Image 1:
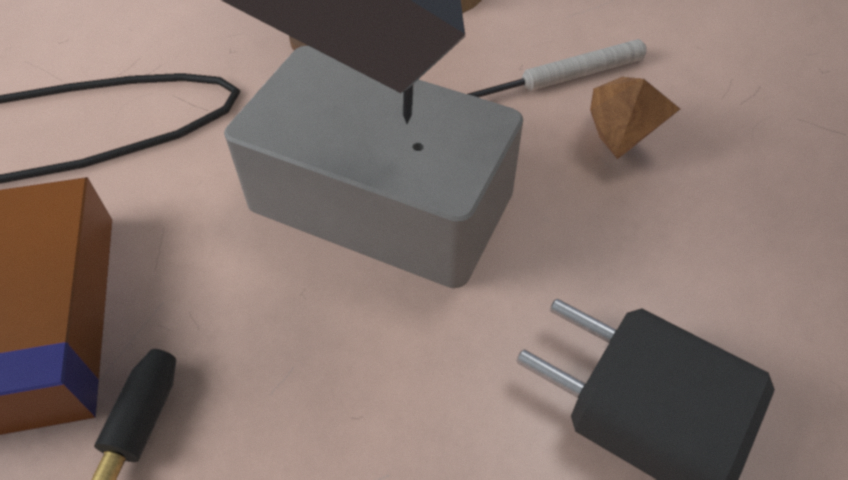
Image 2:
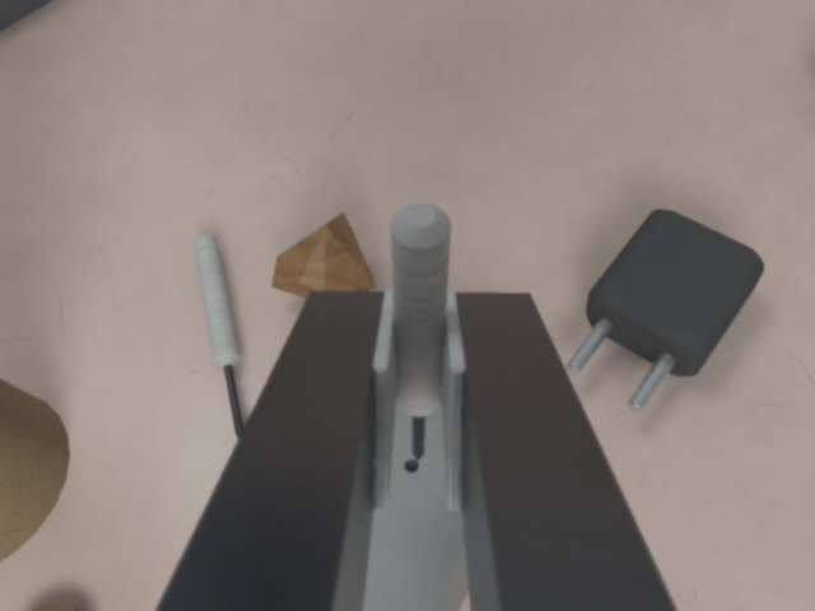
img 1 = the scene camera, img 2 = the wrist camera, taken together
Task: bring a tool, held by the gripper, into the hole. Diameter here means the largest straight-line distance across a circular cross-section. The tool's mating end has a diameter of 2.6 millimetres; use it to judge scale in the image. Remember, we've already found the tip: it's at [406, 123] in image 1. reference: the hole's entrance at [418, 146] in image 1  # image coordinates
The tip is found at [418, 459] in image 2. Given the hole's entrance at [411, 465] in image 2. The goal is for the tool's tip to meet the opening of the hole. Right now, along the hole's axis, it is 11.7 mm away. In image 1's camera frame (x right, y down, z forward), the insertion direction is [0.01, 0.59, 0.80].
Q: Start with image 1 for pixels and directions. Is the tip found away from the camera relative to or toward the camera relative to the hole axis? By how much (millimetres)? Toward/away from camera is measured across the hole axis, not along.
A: 2.7 mm toward

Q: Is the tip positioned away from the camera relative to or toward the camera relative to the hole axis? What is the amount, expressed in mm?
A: 2.7 mm toward

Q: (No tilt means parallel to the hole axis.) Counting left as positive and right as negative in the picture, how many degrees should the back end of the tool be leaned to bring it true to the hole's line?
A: 3°

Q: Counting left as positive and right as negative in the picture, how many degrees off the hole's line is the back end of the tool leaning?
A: -3°

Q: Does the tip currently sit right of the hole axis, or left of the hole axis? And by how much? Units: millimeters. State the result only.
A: 3.0 mm left

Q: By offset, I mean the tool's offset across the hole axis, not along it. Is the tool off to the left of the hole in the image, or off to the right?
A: It's off to the left.

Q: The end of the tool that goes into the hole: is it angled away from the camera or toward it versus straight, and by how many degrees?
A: Away from the camera, 5°

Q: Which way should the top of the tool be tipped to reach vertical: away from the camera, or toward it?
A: away
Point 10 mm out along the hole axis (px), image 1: [417, 121]
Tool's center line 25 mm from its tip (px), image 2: [418, 405]
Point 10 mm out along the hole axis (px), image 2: [407, 449]
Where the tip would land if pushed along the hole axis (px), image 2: [422, 478]
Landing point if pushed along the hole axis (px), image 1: [408, 153]
